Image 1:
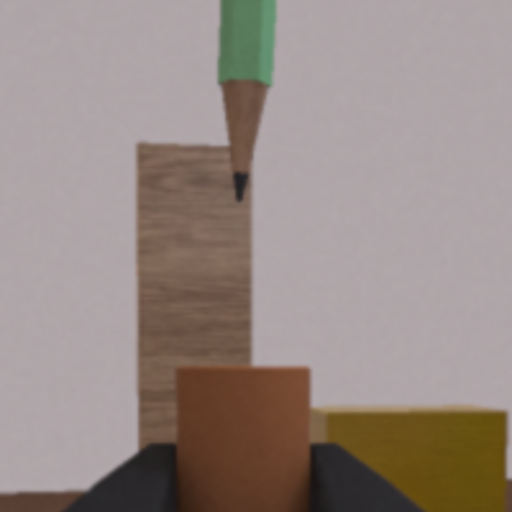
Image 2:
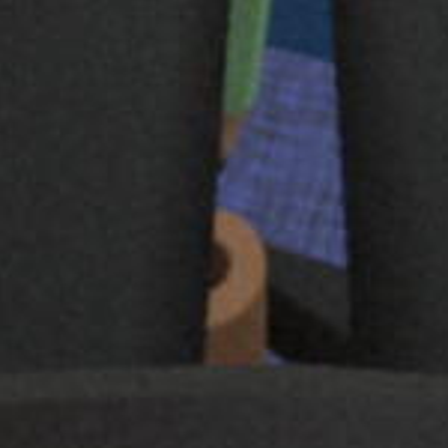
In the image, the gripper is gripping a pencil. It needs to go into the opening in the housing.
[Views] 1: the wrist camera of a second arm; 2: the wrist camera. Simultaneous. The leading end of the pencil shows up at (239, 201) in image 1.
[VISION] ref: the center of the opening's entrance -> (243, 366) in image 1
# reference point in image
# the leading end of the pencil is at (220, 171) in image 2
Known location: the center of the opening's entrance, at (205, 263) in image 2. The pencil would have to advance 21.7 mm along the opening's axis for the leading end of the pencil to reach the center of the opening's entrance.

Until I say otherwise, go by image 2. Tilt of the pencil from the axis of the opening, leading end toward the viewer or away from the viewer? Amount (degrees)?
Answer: Away, 1 deg
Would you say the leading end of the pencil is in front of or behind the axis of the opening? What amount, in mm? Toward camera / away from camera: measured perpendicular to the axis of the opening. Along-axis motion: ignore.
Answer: In front, 2 mm
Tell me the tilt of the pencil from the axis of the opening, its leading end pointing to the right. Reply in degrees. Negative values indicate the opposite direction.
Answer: -7
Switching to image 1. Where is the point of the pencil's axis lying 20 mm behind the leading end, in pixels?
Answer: (246, 41)
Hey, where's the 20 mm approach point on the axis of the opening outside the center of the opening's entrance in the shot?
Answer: (243, 219)
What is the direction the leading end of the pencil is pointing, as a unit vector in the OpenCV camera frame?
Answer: [-0.05, 0.98, 0.17]
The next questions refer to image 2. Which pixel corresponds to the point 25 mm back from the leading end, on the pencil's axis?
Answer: (238, 36)
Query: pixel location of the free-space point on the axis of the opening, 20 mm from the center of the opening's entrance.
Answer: (202, 167)
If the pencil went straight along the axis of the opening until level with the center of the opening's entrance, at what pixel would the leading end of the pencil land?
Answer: (223, 276)
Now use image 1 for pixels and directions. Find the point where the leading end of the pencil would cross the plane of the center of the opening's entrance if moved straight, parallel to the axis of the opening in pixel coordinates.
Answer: (239, 366)
